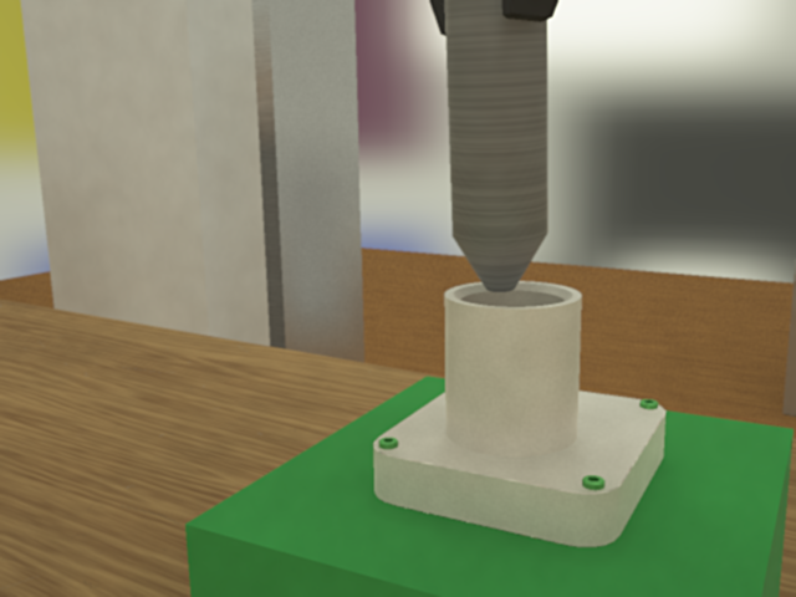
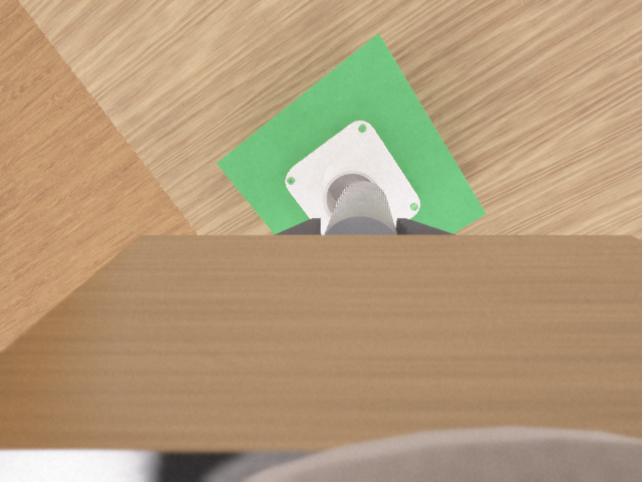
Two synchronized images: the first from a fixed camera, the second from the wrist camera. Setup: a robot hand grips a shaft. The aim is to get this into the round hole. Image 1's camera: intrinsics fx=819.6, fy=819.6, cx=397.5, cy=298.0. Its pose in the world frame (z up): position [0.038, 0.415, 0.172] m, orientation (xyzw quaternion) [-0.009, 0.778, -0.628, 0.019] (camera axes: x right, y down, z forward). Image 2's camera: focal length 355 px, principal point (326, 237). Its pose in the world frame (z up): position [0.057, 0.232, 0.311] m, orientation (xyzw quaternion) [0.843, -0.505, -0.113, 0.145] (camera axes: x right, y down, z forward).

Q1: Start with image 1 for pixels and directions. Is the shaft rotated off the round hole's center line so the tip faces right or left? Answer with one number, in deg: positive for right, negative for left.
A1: 1.3
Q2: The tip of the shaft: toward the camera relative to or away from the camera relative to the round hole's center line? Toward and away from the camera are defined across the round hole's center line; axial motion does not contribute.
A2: away
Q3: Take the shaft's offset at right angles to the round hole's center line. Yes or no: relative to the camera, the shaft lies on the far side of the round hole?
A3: Yes
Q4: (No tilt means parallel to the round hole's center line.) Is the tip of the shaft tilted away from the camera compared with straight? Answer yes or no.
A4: yes
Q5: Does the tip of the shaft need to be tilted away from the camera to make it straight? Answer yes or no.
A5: no
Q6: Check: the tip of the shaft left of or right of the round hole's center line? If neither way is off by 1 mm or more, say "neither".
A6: left
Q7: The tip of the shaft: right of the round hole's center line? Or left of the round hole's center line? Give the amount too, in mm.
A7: 3 mm left
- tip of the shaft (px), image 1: (500, 288)
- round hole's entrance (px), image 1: (512, 293)
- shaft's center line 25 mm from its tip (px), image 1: (498, 195)
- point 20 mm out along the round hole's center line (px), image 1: (513, 217)
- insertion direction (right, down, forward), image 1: [0.02, 0.98, 0.21]
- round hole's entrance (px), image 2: (351, 200)
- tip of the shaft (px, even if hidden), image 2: (362, 200)
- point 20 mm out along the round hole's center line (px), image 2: (352, 210)
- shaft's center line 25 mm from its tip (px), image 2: (362, 210)
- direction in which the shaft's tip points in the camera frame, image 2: [0.11, -0.29, 0.95]
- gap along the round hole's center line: 1 mm
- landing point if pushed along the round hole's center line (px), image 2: (362, 200)
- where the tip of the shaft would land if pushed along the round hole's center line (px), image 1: (500, 290)
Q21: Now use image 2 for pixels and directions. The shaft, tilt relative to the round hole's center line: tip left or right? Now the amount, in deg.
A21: 2.9° right
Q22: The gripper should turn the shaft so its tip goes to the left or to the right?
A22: So the tip goes to the left.
